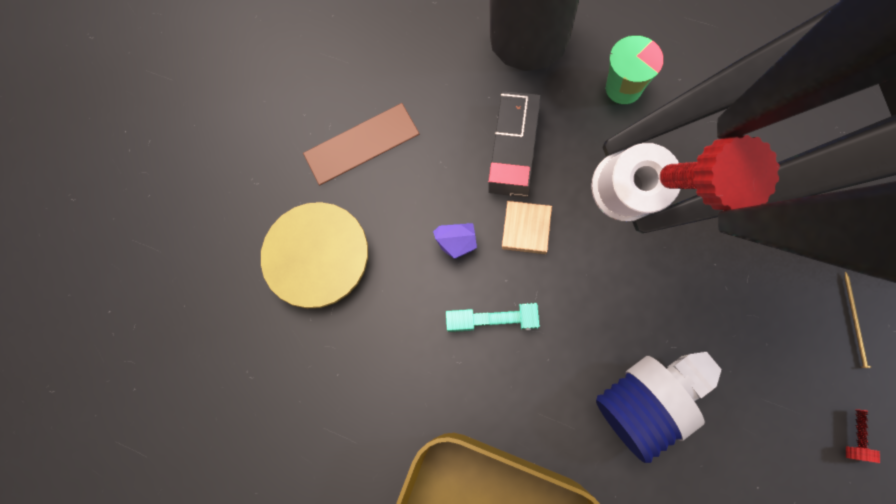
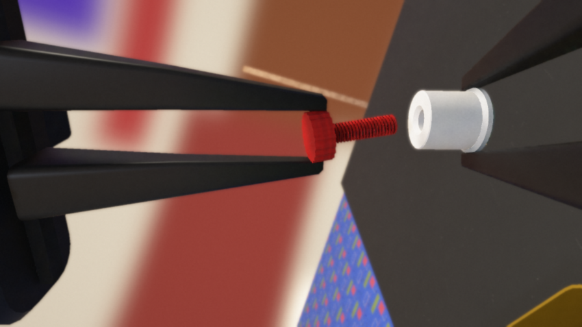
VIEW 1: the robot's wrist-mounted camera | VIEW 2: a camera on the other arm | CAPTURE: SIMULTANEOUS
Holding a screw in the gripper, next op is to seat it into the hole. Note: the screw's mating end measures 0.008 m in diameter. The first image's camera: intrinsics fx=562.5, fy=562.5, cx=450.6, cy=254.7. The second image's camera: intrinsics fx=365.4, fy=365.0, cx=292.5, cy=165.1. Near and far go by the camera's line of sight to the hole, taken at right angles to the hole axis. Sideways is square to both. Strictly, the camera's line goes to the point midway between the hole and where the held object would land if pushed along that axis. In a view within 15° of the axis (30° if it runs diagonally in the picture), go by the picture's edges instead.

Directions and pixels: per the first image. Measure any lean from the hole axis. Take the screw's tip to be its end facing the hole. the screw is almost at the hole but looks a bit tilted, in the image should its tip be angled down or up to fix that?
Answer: its tip should be angled down.

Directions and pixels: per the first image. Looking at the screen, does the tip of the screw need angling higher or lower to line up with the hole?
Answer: Lower

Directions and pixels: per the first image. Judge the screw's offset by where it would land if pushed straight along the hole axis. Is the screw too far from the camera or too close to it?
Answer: Too far from the camera, by 3 mm.

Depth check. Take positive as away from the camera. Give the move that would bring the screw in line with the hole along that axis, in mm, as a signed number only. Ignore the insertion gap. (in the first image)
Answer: -3

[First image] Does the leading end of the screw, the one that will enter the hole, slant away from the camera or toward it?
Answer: toward

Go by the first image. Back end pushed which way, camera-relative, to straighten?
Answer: Toward the camera.
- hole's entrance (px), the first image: [647, 177]
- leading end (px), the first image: [670, 176]
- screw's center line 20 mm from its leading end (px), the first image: [710, 175]
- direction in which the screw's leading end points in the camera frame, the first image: [-0.18, -0.12, 0.98]
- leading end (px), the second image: [392, 124]
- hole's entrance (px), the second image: [418, 120]
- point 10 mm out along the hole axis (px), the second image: [393, 119]
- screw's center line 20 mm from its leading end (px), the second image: [344, 132]
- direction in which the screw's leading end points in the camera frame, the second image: [0.97, -0.17, 0.17]
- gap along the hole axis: 11 mm
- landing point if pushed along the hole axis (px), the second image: [420, 124]
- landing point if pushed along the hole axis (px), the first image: [657, 181]
